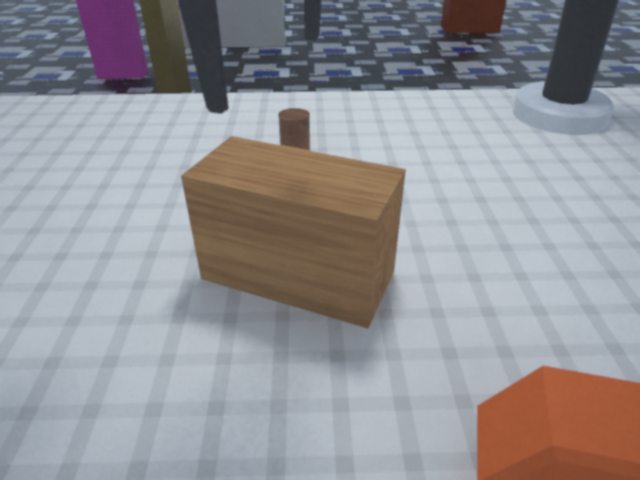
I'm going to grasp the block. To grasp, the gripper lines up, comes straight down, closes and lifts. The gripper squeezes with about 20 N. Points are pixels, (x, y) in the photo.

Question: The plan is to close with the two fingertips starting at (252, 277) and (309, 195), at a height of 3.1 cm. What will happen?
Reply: It's held firmly, and lifts cleanly.
